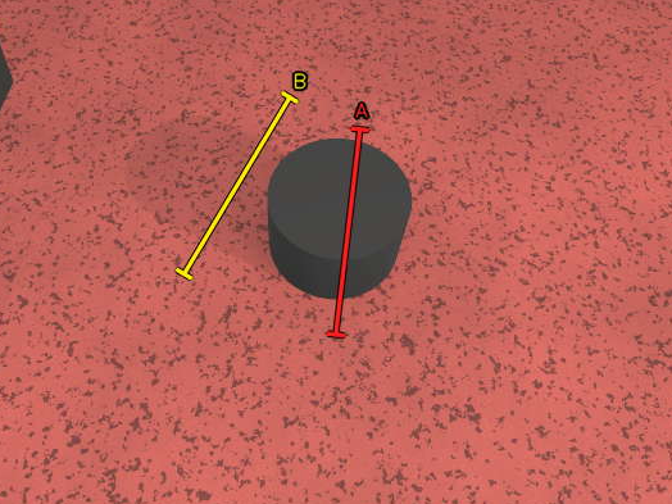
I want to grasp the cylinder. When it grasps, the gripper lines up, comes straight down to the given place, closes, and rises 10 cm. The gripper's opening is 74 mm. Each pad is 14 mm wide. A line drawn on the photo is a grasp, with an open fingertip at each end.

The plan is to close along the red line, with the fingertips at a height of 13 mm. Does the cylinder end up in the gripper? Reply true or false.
true
